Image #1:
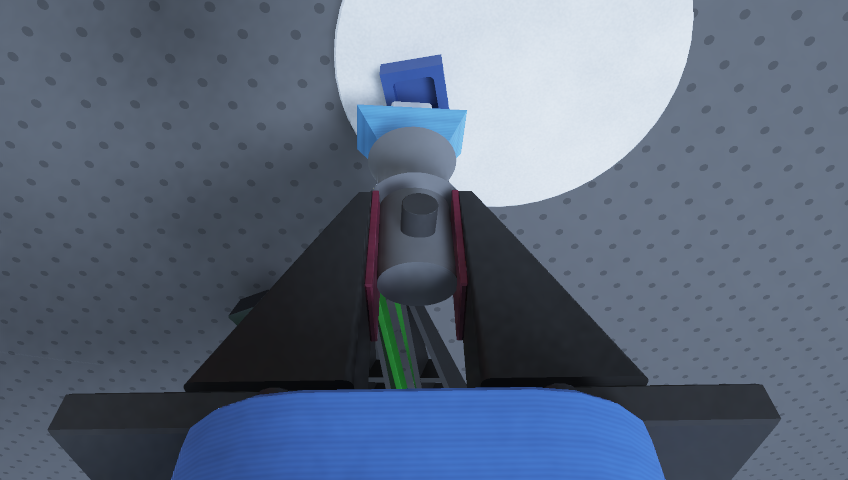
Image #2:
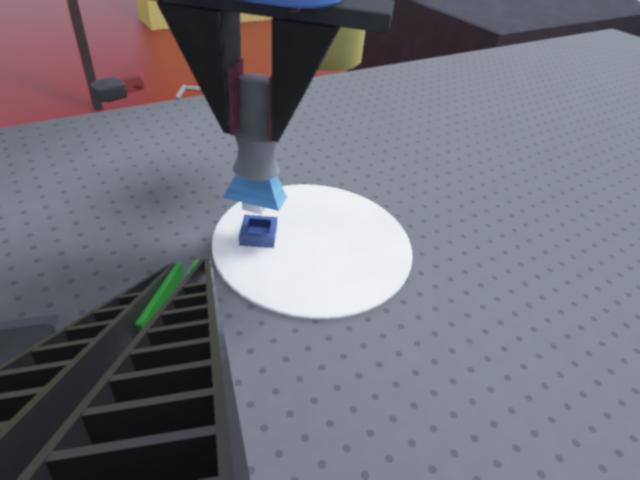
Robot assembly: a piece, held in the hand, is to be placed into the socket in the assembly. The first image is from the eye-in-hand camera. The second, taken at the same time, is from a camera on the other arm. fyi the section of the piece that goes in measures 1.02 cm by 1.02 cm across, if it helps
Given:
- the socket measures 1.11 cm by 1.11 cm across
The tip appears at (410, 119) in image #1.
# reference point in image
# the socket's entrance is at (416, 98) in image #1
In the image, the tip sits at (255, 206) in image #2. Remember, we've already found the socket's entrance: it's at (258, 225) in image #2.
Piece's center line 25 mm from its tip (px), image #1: (412, 174)
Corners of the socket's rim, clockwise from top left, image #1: (392, 82), (433, 76), (439, 113), (400, 119)
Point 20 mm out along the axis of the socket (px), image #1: (417, 137)
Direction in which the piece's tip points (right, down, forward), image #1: [-0.04, -0.66, 0.75]
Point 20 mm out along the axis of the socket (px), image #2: (258, 191)
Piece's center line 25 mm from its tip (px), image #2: (256, 159)
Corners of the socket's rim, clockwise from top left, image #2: (248, 217), (271, 219), (269, 234), (245, 232)
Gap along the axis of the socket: 11.0 mm
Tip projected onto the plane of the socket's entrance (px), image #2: (255, 225)
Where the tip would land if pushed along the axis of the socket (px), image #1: (410, 98)
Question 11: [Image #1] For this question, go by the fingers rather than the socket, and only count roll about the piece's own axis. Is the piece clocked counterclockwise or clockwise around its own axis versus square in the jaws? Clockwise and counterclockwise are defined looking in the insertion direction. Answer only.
Clockwise
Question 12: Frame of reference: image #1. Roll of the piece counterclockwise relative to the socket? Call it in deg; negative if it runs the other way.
-14
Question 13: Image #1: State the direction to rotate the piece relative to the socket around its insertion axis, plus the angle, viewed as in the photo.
counterclockwise, 14°
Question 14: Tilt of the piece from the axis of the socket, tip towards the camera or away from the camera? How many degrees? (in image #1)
1 degree away
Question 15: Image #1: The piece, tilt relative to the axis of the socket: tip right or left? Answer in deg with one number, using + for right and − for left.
-1
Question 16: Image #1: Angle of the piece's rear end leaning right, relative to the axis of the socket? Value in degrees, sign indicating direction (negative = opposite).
1
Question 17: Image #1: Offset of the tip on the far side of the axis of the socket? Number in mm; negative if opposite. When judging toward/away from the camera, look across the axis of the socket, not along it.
0.2
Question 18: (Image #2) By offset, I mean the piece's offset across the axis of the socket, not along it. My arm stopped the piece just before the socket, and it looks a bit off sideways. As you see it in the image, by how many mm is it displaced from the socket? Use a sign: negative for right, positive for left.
+1.6 mm
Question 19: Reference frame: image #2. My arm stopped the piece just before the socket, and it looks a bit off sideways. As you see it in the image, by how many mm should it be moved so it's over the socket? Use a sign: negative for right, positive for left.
-1.6 mm
